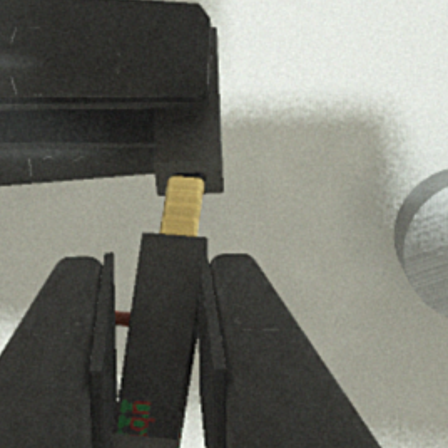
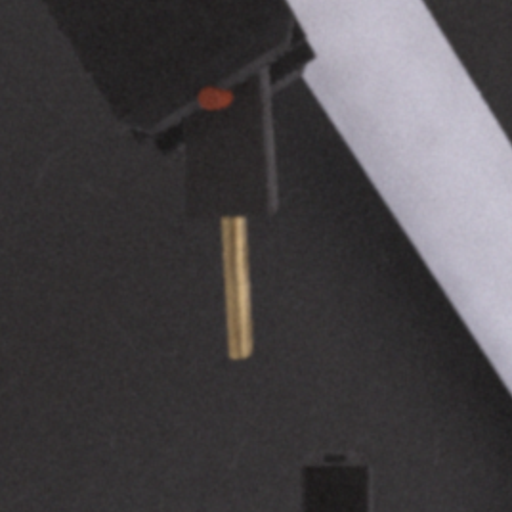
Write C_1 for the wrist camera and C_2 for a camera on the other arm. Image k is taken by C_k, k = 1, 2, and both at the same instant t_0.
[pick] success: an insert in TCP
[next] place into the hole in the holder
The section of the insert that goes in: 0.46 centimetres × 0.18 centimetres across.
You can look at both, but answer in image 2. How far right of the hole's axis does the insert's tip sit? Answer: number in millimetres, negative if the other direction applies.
-8.7

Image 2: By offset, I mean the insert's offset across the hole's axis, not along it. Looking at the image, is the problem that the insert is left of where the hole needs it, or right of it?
It's left of it.

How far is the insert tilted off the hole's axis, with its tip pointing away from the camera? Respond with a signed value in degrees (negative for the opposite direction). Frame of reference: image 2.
6

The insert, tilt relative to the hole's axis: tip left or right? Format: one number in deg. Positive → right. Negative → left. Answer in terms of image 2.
2

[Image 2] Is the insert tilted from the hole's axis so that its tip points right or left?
right

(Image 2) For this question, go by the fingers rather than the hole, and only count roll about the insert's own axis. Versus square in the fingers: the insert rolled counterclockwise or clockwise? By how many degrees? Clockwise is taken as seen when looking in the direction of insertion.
0°
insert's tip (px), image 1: [186, 182]
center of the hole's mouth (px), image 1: [189, 178]
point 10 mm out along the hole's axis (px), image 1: [189, 232]
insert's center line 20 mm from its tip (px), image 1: [167, 304]
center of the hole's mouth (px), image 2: [336, 458]
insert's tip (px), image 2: [240, 353]
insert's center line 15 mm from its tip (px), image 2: [232, 186]
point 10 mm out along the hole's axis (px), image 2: [336, 350]
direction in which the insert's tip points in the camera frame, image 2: [0.03, 0.96, 0.27]
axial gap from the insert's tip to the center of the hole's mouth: 9.7 mm
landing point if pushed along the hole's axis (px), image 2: [242, 458]
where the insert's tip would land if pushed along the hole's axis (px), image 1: [185, 129]

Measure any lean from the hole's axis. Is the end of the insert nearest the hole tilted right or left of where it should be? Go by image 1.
right

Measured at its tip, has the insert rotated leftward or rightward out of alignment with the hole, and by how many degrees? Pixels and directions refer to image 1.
Rightward, 6°

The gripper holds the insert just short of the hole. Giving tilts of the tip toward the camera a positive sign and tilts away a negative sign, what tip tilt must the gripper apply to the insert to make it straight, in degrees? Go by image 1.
+2°
